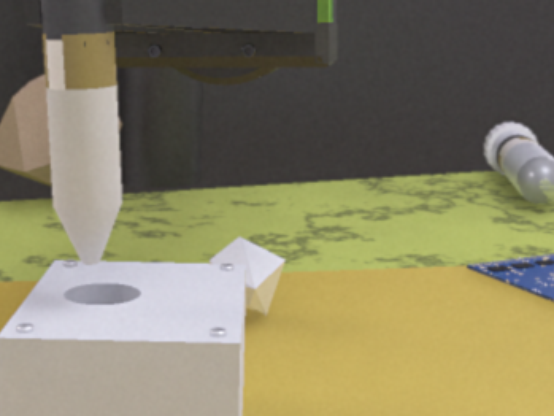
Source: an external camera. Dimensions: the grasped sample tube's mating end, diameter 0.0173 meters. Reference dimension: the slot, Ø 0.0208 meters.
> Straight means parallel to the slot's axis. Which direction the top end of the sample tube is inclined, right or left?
It is inclined to the left.
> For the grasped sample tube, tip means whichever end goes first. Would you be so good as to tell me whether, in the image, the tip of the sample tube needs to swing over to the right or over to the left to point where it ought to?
It needs to swing 2.8° over to the left.
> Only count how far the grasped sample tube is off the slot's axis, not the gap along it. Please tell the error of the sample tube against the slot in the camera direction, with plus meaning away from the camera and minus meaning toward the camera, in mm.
-11.3 mm
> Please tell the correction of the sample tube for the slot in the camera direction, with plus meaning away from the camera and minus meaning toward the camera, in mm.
+11.3 mm
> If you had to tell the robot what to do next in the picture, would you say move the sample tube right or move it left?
I'd say move it right.
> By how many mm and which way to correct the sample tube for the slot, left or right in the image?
3.0 mm right
